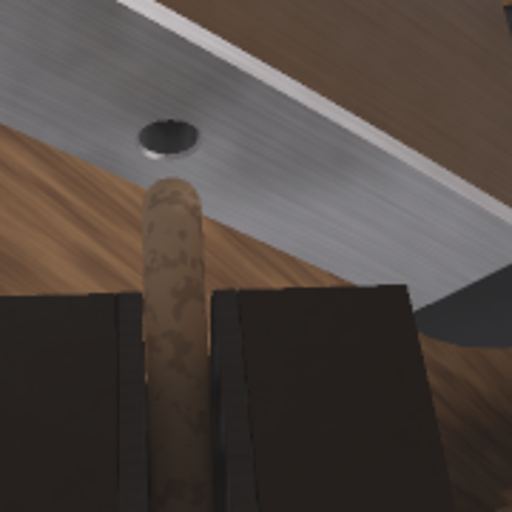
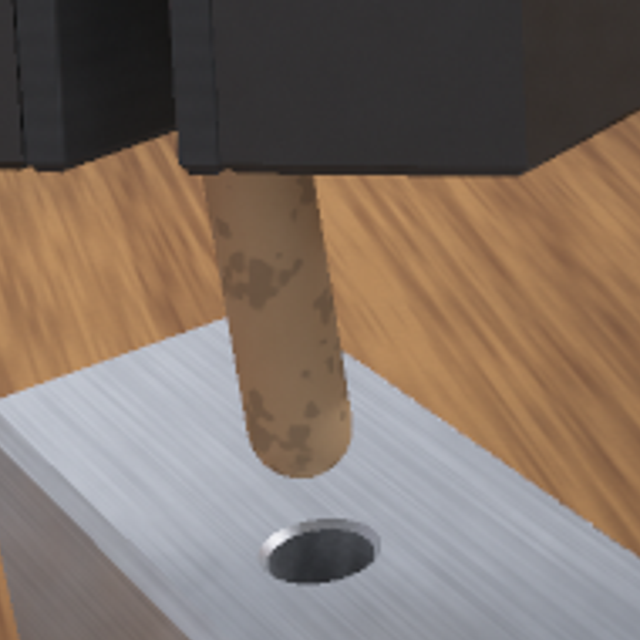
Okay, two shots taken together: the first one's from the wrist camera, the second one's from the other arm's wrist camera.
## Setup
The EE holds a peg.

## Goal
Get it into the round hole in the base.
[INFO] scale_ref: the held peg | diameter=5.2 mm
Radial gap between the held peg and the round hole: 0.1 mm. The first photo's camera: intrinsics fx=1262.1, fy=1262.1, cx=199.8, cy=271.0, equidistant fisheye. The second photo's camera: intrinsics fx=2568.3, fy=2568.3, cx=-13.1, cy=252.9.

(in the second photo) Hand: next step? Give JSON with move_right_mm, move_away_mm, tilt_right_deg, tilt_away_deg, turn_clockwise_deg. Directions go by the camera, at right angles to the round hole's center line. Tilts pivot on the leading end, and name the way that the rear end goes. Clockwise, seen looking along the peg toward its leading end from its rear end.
{"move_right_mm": 0.0, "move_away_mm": 0.0, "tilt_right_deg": 0, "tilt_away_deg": 0, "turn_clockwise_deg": 0}

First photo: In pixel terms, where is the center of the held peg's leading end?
x=170, y=182

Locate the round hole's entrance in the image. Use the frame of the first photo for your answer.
x=168, y=140

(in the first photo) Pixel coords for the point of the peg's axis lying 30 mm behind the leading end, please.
x=182, y=507

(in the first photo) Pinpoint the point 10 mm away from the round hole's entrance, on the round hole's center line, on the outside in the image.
x=172, y=234

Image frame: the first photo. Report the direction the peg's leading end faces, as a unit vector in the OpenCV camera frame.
[-0.04, -0.87, 0.50]

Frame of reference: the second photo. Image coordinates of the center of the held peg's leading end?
x=307, y=470

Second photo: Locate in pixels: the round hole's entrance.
x=319, y=550

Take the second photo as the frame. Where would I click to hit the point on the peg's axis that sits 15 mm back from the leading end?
x=260, y=194

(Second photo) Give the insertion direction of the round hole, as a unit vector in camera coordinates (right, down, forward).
[0.19, 0.90, 0.39]

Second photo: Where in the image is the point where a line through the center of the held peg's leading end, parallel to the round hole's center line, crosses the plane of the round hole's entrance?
x=320, y=550

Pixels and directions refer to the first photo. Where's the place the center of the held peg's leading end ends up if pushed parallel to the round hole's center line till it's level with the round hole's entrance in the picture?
x=169, y=140
